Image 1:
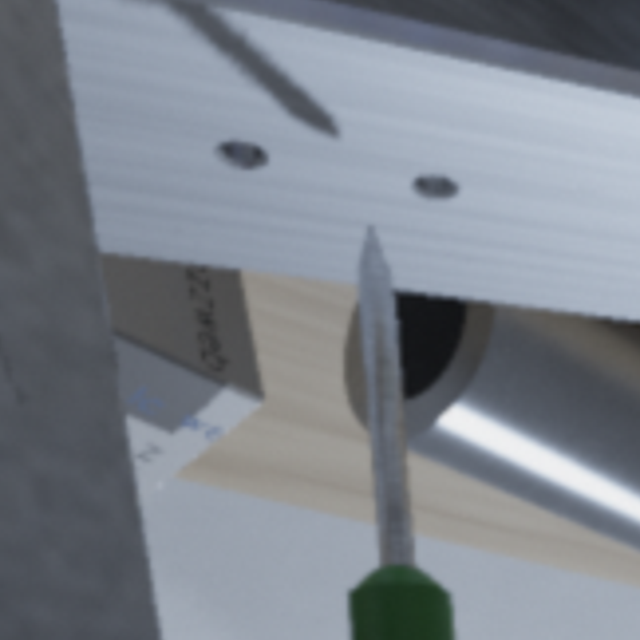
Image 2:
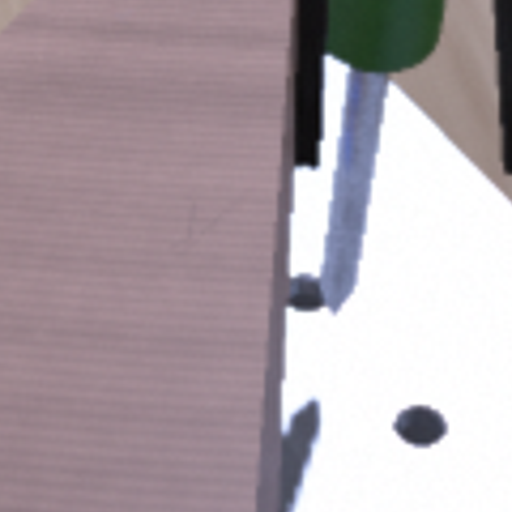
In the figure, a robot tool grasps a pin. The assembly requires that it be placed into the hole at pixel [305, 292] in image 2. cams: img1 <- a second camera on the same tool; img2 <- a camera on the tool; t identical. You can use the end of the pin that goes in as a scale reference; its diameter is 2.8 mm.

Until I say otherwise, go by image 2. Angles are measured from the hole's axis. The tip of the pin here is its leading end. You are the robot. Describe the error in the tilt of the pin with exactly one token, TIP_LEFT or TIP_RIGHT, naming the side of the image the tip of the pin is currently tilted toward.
TIP_LEFT

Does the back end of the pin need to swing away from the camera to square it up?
Yes

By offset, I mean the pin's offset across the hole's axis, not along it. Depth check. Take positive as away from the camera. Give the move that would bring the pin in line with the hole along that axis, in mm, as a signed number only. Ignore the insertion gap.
+6.3

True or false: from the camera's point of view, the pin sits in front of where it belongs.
True

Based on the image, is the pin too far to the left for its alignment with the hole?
No

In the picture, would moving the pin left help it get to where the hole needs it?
Yes
